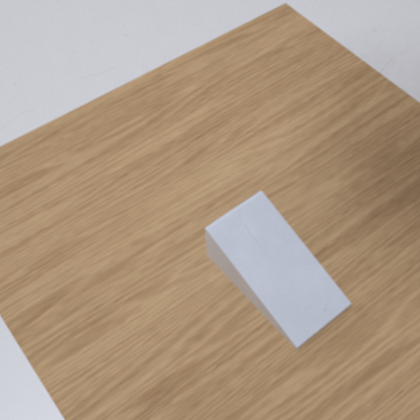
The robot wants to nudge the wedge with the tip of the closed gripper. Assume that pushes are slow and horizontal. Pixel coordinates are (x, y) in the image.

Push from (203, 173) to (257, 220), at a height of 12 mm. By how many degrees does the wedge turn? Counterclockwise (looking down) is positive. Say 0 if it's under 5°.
-12
